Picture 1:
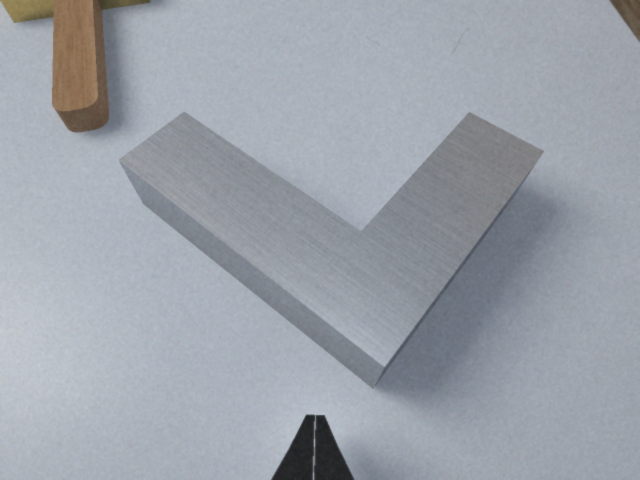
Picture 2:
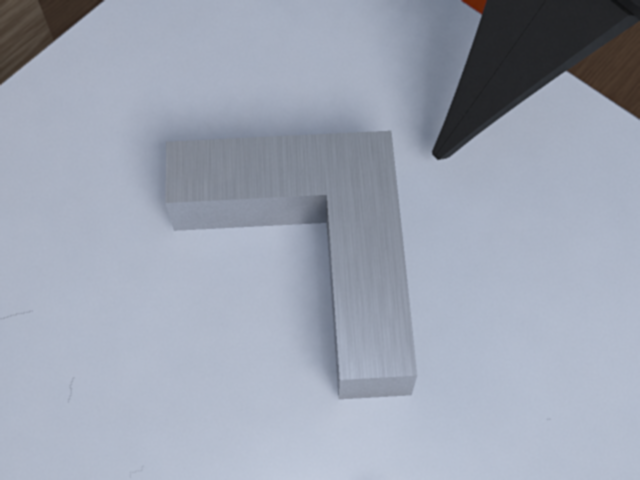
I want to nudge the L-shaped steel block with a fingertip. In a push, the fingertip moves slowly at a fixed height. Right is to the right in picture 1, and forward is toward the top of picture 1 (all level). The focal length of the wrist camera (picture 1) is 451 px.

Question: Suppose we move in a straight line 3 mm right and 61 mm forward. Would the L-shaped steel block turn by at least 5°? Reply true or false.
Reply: false

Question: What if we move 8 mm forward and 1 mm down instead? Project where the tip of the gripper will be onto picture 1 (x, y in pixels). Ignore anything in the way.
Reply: (315, 396)
